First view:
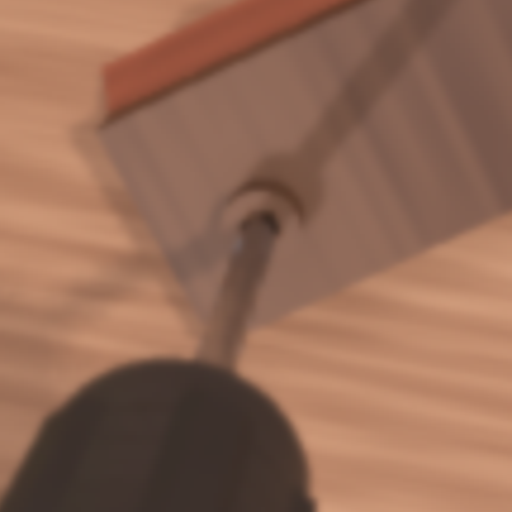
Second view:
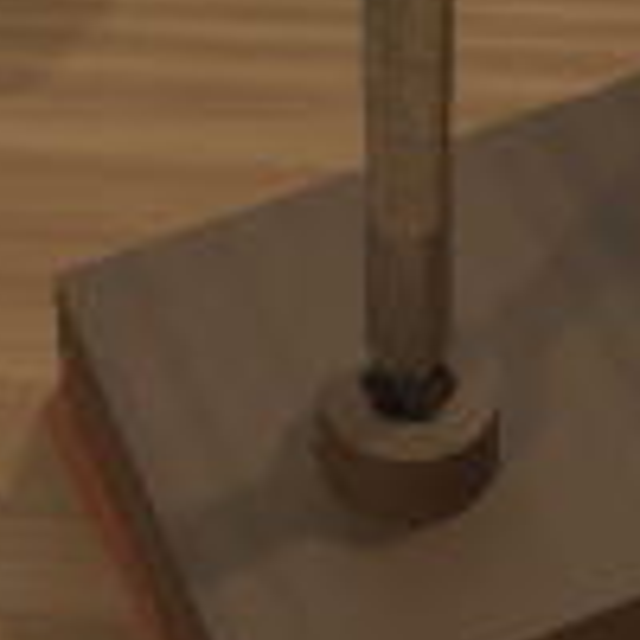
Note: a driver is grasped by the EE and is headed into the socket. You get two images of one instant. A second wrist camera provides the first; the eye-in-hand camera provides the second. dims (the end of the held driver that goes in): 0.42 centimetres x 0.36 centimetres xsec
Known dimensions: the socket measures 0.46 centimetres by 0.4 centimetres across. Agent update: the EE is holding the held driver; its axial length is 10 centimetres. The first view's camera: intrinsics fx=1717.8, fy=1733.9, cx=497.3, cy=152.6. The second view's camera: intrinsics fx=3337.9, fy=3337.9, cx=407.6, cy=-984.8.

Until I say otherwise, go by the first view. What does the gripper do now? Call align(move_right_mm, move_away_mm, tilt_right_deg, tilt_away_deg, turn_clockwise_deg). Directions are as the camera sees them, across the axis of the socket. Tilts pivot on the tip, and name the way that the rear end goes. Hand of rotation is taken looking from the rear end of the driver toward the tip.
align(0.0, -0.1, 0, 0, 0)
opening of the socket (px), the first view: [260, 229]
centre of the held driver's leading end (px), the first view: [257, 237]
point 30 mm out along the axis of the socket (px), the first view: [228, 326]
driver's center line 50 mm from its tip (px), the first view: [194, 425]
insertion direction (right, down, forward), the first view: [-0.03, -0.27, 0.96]
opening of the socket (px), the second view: [409, 382]
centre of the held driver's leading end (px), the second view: [408, 347]
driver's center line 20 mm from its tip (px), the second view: [408, 49]
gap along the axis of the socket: 2.6 mm
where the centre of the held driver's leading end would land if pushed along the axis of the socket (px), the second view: [408, 383]
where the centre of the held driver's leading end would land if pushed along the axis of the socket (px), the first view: [260, 229]
